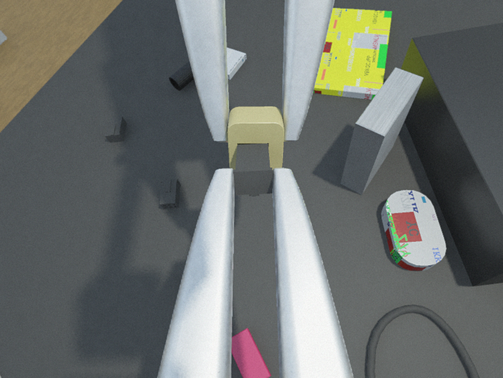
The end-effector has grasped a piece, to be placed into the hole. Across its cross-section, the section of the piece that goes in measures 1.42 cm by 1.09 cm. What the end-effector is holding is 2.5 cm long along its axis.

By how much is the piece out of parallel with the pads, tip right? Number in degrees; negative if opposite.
0
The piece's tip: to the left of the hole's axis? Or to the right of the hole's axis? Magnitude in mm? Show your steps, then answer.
Tip at (253, 154), hole at (253, 153)
Gap along the axis ≈ 0.6 mm
Pushed straight in, it lands at (253, 153)
Its miss has a component of 0.3 px right
Scale that way ≈ 2.12 px/mm
Offset = 0.3 / 2.12 = 0.1 mm
Answer: Right, 0.1 mm
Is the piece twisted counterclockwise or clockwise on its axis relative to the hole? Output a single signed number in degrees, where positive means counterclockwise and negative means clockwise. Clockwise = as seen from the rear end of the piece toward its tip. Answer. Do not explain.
3
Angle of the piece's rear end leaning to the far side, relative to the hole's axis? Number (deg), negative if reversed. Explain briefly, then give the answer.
Tip at (253, 154)
20 mm back along its center line: (253, 177)
If it were straight, that would be at (253, 180)
The difference has a component of 3.2 px to the near side
At about 1.89 px/mm, that's 3.2 / 1.89 = 1.7 mm
Its rear end leans asin(1.7 / 20) = 5° that way, so its tip points to the far side
Answer: -5
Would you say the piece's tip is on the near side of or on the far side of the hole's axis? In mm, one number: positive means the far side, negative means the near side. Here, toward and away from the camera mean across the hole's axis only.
-0.1
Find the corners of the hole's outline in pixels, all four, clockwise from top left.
(237, 143), (268, 143), (268, 163), (238, 163)
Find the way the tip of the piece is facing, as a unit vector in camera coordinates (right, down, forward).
[0.00, -0.57, 0.82]
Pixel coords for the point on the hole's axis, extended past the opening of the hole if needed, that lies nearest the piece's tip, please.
(253, 154)
